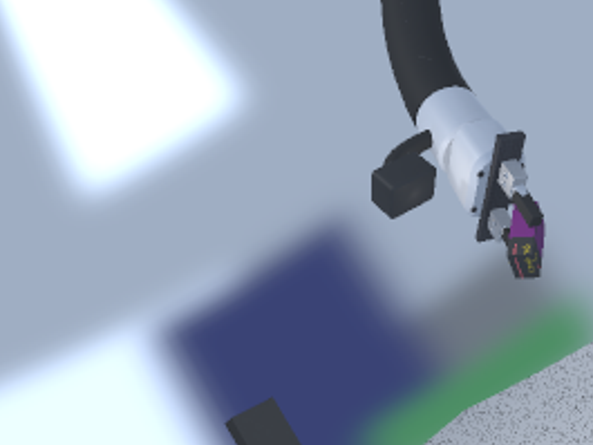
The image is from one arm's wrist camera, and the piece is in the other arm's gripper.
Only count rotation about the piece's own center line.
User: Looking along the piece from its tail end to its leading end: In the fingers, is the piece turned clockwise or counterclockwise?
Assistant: Clockwise
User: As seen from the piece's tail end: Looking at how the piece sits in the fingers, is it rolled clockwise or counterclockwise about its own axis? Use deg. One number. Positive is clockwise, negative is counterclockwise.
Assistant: 26
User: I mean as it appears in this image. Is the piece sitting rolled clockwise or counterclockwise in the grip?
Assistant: Counterclockwise
